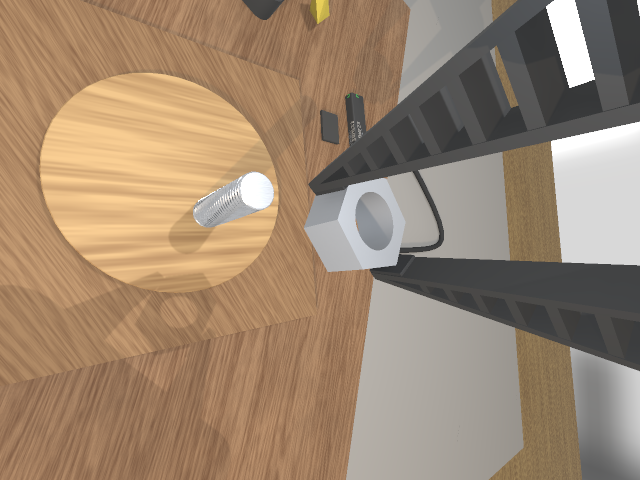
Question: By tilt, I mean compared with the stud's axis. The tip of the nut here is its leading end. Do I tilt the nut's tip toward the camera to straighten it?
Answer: No.
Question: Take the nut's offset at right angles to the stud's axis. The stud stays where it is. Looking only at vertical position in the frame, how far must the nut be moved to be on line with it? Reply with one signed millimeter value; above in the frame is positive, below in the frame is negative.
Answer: +26.1 mm
